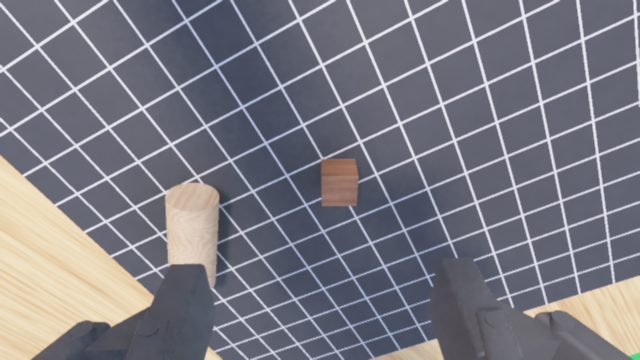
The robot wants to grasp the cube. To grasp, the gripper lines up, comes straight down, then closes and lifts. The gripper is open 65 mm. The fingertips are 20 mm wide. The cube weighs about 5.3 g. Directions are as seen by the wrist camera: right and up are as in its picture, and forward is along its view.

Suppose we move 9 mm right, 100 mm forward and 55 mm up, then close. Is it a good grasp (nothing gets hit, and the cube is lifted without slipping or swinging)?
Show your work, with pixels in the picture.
Open fingertips: (280, 140) and (394, 138)
Their height above the table: 8 mm
Way in: clear.
Between the pads: nothing. They close 7 mm to the side of it.
Answer: No.
